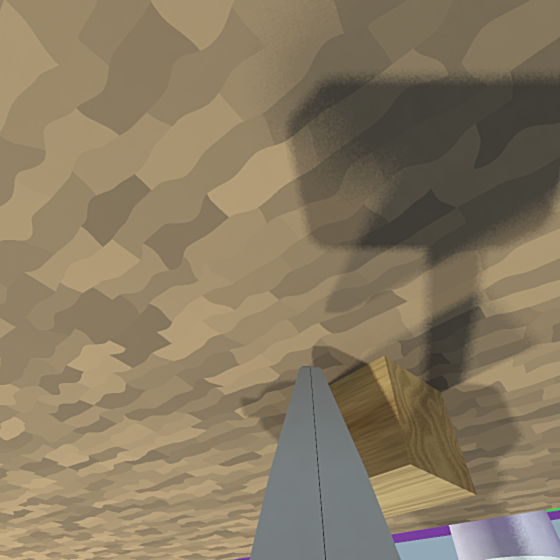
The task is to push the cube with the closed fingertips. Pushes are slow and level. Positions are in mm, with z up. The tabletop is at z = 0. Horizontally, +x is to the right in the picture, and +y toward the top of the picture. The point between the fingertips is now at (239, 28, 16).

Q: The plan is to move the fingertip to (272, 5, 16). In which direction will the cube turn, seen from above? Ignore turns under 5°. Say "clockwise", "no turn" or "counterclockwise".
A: clockwise

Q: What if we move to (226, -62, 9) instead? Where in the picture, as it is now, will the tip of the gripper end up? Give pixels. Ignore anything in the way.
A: (274, 457)

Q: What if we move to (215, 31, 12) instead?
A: (240, 355)
